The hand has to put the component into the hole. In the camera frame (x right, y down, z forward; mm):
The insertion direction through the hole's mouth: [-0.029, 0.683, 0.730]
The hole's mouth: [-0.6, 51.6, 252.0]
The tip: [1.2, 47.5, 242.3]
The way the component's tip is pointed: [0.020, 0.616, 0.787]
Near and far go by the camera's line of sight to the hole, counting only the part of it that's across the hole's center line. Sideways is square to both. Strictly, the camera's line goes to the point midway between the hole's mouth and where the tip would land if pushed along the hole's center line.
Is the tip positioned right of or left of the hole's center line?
right

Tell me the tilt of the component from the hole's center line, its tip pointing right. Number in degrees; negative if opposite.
3

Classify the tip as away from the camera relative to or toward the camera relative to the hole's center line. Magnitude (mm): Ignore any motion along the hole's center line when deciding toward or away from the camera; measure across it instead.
toward, 3.6 mm

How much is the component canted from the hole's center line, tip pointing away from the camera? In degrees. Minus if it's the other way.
5
